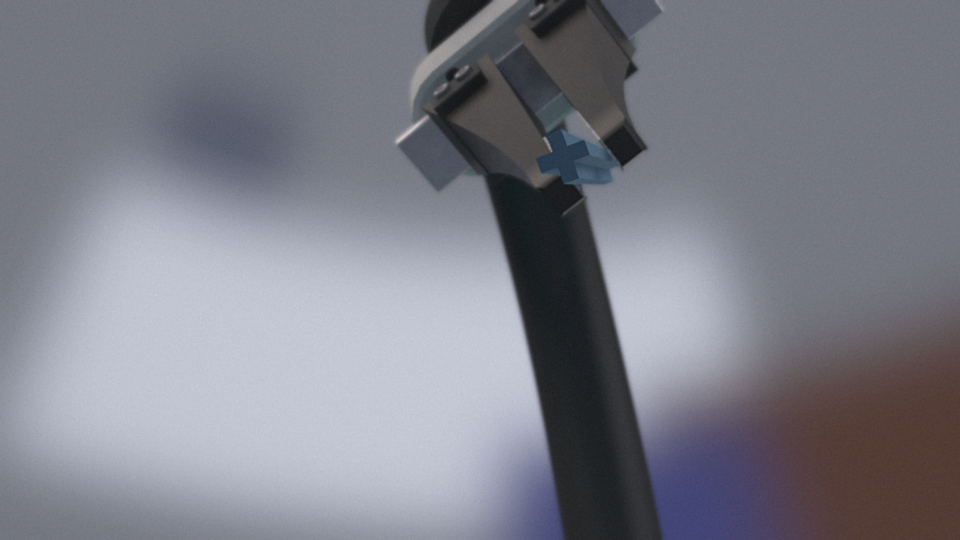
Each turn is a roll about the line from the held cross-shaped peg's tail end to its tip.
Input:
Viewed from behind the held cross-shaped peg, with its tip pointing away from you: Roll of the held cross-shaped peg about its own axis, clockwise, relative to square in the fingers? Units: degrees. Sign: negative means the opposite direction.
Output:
-17.5

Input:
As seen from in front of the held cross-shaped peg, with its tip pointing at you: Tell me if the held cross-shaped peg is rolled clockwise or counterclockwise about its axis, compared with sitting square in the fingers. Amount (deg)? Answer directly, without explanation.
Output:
17.5° clockwise
